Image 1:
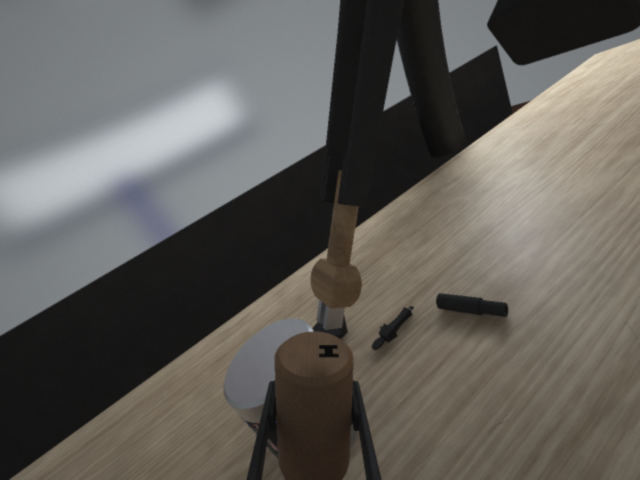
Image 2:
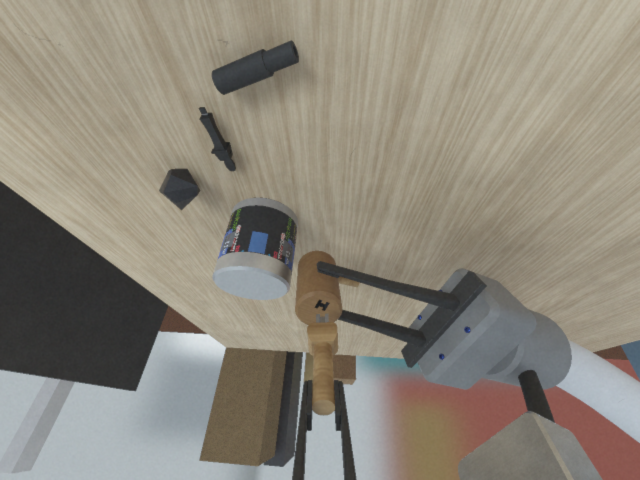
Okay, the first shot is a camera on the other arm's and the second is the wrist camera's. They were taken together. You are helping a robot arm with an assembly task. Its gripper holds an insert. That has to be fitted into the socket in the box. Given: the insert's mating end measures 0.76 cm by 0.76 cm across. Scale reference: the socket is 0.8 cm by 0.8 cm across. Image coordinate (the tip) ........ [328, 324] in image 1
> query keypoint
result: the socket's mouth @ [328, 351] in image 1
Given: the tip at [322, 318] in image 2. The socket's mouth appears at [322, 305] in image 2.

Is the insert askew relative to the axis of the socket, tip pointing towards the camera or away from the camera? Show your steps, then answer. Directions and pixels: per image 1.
Tip at [328, 324]
30 mm back along its center line: [339, 252]
If it were straight, that would be at [329, 254]
The difference has a component of 2.5 px away from the camera
At about 0.8 px/mm, that's 2.5 / 0.8 = 3.1 mm
Its rear end leans asin(3.1 / 30) = 6° that way, so its tip points towards the camera
So: Towards
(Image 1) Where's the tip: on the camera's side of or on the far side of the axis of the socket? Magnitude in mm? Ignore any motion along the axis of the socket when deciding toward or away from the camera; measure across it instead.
0.1 mm to the far side
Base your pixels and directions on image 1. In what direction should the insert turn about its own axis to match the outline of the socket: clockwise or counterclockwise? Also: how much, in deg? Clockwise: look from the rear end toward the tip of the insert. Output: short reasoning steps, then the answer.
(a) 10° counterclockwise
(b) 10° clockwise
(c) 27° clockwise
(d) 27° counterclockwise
Across its tip, its midline runs from [320, 325] to [336, 323]
Matched to the socket, that would run from [319, 323] to [338, 325]
So it's rolled about 27° counterclockwise
So: c
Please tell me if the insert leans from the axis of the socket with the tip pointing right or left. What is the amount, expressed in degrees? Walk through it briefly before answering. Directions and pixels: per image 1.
Tip at [328, 324]
30 mm back along its center line: [339, 252]
If it were straight, that would be at [329, 254]
The difference has a component of 9.5 px right
At about 2.6 px/mm, that's 9.5 / 2.6 = 3.7 mm
Its rear end leans asin(3.7 / 30) = 7° that way, so its tip points left
So: 7° left
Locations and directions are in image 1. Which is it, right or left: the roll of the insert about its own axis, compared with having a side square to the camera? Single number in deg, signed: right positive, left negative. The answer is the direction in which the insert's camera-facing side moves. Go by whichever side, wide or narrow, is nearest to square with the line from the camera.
35
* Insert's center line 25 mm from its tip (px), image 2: [322, 346]
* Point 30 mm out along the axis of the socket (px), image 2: [324, 341]
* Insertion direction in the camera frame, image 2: [-0.01, -0.46, 0.89]
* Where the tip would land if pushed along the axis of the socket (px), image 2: [321, 305]
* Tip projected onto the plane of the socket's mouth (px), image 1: [328, 350]
